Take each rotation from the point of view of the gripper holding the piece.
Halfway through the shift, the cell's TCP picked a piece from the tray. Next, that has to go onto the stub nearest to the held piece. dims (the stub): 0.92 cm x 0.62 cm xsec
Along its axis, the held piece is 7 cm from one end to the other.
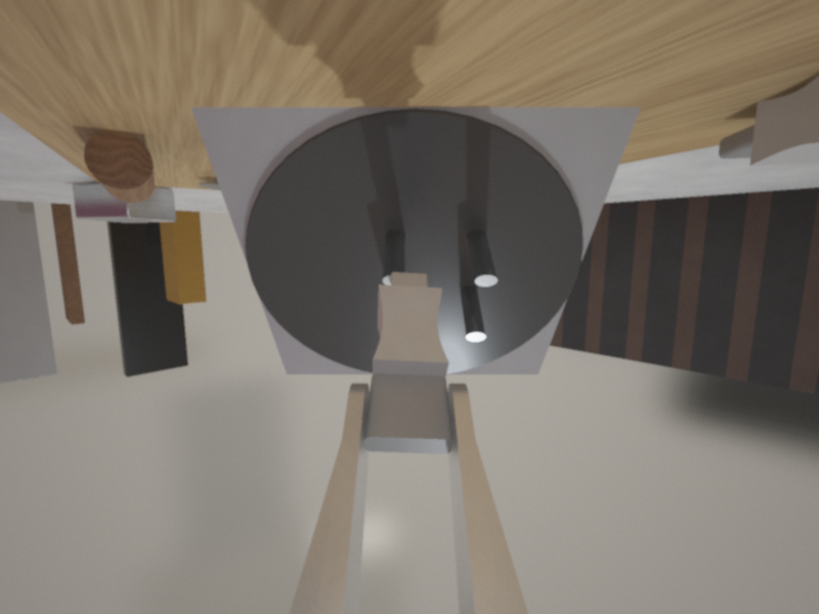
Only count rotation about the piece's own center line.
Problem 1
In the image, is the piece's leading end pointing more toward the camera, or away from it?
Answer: Away
